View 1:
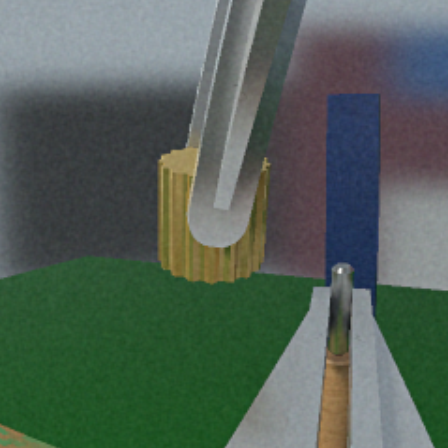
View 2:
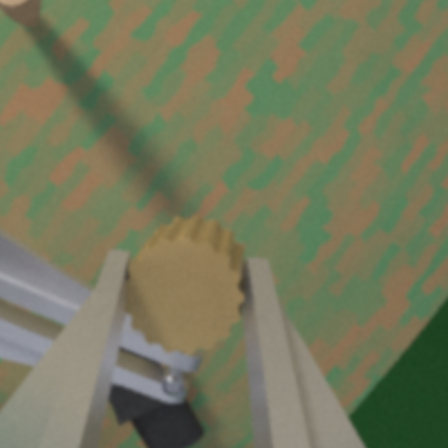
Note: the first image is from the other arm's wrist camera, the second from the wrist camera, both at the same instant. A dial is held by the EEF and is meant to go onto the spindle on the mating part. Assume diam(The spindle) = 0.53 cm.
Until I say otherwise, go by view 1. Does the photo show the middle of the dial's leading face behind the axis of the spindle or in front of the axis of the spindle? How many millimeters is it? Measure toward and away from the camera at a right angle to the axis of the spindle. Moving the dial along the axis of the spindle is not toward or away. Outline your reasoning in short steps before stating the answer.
View 1: leading end at (211, 258), spindle at (343, 265)
View 2: leading end at (193, 267), spindle at (172, 387)
Let g be the gap along the axis, d the offset away from view 1's camera, and s the offset to the right in view 1
s ≈ -31.4 mm
In view 1 it looks 0.0 mm out along the axis: 0.93 g + 0.37 d + 0.05 s = 0.0
In view 2 it looks 2.5 mm across the axis (right is positive): 0.98 d - 0.19 s = 2.5
Solving: g = 3.1 mm, d = -3.5 mm
=> 3.5 mm in front
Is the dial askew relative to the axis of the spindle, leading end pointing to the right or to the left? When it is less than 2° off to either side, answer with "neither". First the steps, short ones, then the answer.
Leading end at (211, 258)
10 mm back along its center line: (212, 218)
If it were straight, that would be at (209, 217)
The difference has a component of 3.0 px to the right
At about 4.37 px/mm, that's 3.0 / 4.37 = 0.7 mm
Its rear end leans asin(0.7 / 10) = 4° that way, so its leading end points to the left
=> Left
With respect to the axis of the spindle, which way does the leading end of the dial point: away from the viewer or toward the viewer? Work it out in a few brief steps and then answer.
If it were straight, the dial would be seen about 69° from end-on
It's seen about 64° from end-on
Its rear end leans 69 - 64 = 5° toward the viewer, so its leading end points away from the viewer
=> Away
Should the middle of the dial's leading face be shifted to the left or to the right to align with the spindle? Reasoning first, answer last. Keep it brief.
Leading end at (211, 258), spindle at (343, 265)
Gap along the axis ≈ 3.0 mm
Pushed straight on, it lands at (211, 270)
Its miss has a component of 132.2 px to the left
Scale that way ≈ 4.22 px/mm
Offset = 132.2 / 4.22 = 31.3 mm
=> Right
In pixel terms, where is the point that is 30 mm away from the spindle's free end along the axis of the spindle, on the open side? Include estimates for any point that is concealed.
(349, 142)
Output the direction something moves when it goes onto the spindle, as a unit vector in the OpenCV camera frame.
[-0.02, 0.92, 0.38]
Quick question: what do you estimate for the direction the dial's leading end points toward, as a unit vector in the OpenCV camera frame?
[-0.10, 0.89, 0.45]
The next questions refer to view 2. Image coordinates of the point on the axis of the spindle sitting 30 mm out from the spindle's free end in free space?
(167, 442)
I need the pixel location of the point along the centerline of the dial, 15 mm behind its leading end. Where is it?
(186, 285)
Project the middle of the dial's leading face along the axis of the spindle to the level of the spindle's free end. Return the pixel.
(193, 264)
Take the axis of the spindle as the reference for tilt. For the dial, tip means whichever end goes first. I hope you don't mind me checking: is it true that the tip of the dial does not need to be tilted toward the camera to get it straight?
Yes
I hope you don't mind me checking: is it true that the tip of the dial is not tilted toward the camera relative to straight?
No
